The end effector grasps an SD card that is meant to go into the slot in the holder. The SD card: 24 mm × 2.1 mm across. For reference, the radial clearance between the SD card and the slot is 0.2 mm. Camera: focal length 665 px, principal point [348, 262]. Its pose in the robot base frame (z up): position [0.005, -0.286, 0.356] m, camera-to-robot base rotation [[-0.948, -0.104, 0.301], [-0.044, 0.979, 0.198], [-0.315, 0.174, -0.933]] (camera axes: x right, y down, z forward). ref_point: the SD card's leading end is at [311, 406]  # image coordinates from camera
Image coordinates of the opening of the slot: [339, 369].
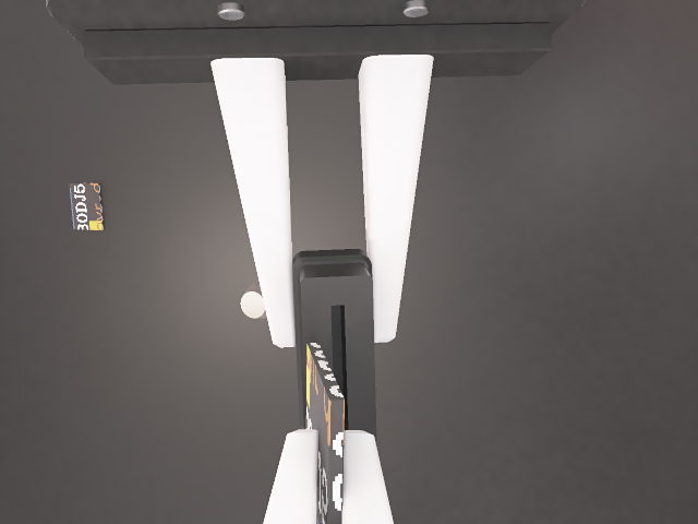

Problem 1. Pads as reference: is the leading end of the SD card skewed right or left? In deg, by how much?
8° left
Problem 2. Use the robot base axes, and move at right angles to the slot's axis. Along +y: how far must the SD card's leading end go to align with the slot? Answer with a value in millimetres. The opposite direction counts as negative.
-6.4
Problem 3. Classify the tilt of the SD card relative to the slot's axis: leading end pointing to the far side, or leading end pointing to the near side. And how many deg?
2° to the far side
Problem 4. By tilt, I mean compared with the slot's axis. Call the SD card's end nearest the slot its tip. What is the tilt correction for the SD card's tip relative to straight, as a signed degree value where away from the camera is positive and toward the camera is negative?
-2°
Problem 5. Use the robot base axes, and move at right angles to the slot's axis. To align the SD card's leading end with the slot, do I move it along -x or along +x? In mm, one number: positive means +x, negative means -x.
-4.5
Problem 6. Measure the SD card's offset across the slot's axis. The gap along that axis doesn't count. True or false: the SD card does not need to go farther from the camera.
True
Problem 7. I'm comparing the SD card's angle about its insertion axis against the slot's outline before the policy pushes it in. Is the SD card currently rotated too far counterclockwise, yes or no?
No.
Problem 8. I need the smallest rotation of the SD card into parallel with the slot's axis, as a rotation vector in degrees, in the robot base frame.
[-3, 4, -1]
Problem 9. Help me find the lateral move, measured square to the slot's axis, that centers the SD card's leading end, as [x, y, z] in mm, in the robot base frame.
[-4.5, -6.4, -2.2]
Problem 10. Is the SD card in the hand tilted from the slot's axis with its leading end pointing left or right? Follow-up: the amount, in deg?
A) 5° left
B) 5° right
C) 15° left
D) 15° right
A
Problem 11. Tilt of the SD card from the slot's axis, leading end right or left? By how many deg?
5° left
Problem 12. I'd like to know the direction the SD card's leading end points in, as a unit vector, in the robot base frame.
[0.46, 0.08, -0.89]
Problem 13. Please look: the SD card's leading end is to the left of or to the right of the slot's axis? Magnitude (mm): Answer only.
6.0 mm left
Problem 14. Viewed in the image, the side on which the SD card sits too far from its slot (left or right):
Left
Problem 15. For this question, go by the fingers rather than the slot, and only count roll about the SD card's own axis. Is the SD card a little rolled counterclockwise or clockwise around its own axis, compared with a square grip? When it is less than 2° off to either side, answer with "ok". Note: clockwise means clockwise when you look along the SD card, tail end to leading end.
ok
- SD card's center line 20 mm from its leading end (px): [325, 450]
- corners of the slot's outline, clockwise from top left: [330, 305], [344, 304], [348, 430], [335, 431]
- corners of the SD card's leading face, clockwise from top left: [306, 342], [318, 342], [316, 469], [305, 469]
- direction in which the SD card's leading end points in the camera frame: [-0.16, -0.12, 0.98]
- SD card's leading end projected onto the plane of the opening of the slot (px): [311, 401]
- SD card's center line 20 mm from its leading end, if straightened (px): [314, 456]
